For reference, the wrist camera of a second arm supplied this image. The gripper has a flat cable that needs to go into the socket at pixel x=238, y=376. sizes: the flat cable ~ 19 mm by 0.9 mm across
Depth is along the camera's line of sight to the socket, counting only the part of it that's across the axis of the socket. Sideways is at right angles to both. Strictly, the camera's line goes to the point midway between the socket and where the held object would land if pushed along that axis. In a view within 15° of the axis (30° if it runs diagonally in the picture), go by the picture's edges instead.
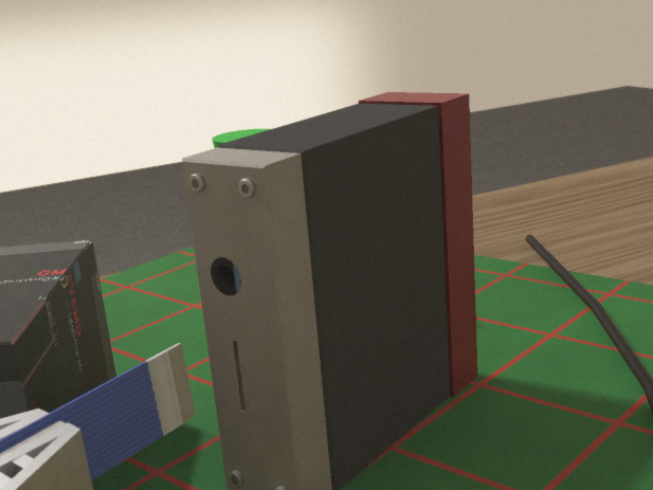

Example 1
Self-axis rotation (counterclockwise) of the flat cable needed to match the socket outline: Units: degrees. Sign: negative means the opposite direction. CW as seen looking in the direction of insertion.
-1
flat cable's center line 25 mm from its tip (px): [100, 430]
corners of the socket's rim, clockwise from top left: [231, 341], [236, 341], [244, 411], [240, 410]
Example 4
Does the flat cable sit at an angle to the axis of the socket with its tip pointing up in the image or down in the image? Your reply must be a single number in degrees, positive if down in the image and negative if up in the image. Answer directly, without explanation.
-1
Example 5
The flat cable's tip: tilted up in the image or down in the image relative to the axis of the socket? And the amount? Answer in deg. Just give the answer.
up, 1 degree
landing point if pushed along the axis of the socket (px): [245, 347]
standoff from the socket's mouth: 20.4 mm
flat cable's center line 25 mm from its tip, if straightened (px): [103, 426]
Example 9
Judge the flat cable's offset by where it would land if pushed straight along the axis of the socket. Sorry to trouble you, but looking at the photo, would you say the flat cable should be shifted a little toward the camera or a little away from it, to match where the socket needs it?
away
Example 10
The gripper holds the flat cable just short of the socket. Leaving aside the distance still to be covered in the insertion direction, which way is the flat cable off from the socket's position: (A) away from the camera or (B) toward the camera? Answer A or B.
B
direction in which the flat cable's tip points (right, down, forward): [0.61, -0.35, 0.71]
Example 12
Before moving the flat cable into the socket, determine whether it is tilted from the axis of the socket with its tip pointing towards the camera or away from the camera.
towards
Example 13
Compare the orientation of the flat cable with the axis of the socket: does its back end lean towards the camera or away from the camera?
away
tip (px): [187, 379]
